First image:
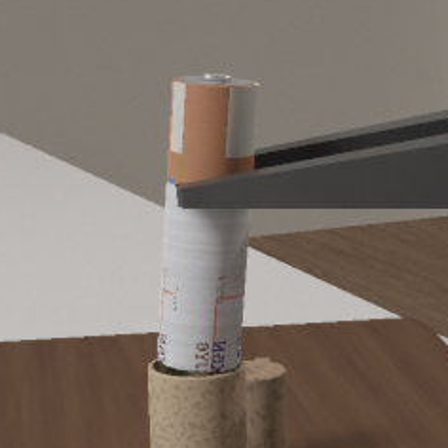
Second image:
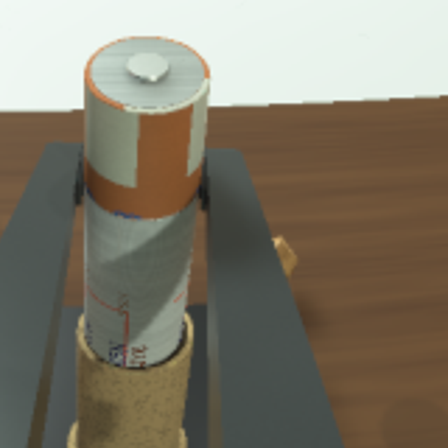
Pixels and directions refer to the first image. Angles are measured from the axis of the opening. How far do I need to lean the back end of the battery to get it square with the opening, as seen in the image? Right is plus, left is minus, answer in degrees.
-5°

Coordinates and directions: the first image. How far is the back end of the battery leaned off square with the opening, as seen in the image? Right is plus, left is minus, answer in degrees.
5°
